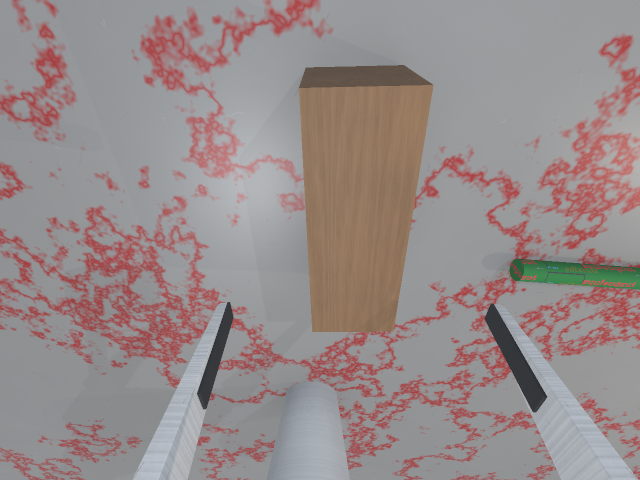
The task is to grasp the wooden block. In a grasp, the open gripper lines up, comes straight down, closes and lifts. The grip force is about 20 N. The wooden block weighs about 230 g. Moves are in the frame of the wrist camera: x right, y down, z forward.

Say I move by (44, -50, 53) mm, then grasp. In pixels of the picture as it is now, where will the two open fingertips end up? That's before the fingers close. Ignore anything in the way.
(332, 203) and (516, 203)

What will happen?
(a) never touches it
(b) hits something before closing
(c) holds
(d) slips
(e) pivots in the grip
b

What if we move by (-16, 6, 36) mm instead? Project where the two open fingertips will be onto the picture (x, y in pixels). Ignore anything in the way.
(220, 305) and (421, 306)

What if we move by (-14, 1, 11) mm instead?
(208, 307) and (444, 308)

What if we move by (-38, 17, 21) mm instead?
(166, 334) and (386, 336)
